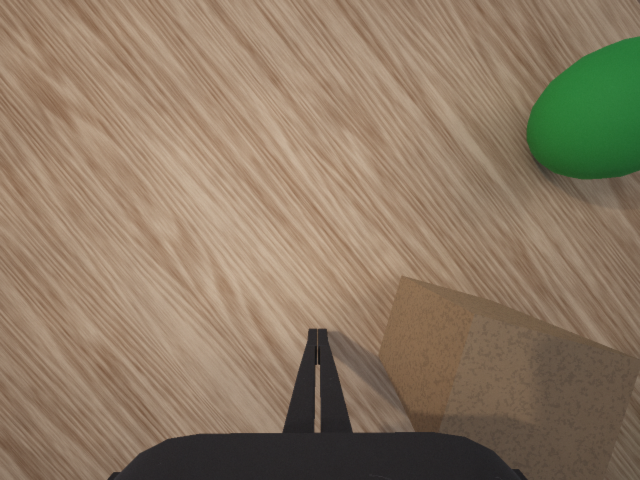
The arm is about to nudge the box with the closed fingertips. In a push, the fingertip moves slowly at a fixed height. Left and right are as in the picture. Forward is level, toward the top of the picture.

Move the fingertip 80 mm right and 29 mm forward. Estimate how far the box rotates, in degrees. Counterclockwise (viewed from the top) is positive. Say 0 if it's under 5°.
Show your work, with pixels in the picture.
The push goes from (317, 336) to (439, 293).
In the picture, it goes mostly right.
The center of mass is at (470, 357). Projected to the push's height, it's at (443, 334).
The push's line passes above the center of mass.
Pushing right, above the center of mass, turns it clockwise.
Answer: -34

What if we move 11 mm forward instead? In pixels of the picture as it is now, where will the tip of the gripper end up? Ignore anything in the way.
(317, 321)
